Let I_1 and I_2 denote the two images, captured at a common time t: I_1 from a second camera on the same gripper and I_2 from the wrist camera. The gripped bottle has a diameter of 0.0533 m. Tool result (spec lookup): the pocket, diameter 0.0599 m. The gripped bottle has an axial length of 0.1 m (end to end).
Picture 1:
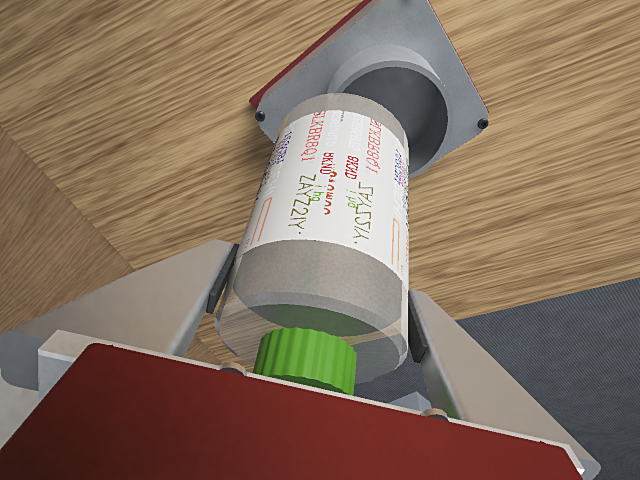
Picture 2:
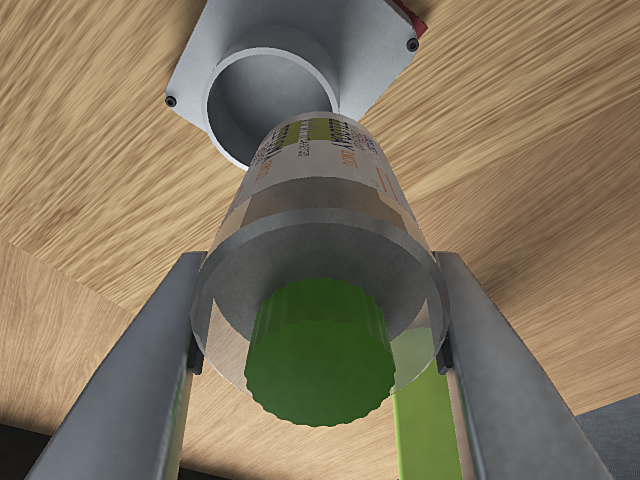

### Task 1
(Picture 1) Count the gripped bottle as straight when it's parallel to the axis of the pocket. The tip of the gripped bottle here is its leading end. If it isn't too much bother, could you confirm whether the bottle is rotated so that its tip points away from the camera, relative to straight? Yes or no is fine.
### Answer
No
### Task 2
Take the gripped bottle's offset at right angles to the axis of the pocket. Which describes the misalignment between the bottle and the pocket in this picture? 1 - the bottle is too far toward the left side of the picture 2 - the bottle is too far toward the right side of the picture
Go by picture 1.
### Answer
1
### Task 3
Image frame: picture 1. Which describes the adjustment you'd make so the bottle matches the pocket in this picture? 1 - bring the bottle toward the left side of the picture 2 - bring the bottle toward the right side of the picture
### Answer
2
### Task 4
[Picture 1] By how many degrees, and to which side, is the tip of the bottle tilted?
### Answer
9° to the right
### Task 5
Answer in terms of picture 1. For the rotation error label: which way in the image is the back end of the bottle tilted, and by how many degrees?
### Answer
Left, 9°
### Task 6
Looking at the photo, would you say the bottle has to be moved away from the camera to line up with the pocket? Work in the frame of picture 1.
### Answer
Yes
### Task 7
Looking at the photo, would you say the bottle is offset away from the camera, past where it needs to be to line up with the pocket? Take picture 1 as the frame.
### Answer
No
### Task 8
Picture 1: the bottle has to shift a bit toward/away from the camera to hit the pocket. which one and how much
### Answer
away, 13.6 mm
